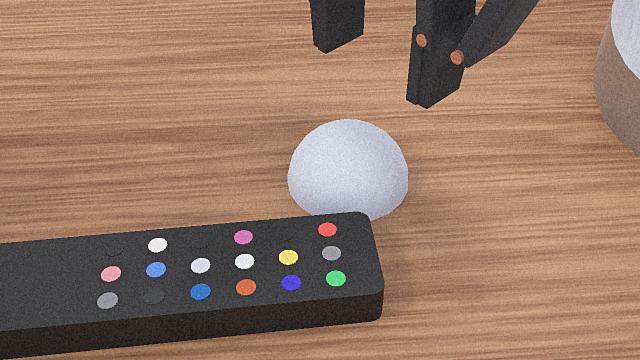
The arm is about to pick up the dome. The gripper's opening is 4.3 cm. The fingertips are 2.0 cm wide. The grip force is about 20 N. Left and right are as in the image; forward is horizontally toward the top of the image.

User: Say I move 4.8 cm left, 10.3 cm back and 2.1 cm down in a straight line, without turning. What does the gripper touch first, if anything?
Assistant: Nothing
